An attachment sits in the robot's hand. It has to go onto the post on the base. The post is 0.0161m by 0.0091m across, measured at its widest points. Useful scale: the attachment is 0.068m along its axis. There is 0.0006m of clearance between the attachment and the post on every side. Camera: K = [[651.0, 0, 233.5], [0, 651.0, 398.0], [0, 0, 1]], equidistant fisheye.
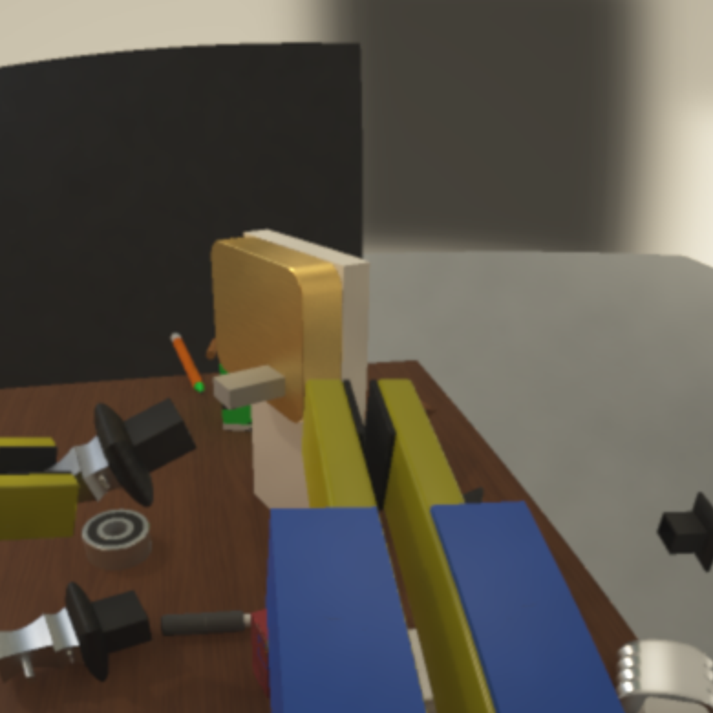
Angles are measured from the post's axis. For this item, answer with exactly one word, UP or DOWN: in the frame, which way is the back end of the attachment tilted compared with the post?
DOWN

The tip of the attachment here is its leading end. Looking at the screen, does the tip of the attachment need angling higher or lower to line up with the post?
Lower

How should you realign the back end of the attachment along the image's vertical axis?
Tilt it up

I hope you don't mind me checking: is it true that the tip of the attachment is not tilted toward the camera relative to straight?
No

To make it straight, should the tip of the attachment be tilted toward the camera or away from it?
The tip should be tilted 15° away from the camera.

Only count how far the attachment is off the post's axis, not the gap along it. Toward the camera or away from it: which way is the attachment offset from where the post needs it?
Toward

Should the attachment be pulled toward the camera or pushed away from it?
pushed

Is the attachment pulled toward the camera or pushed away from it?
pulled

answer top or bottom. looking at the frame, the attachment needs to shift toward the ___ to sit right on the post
top
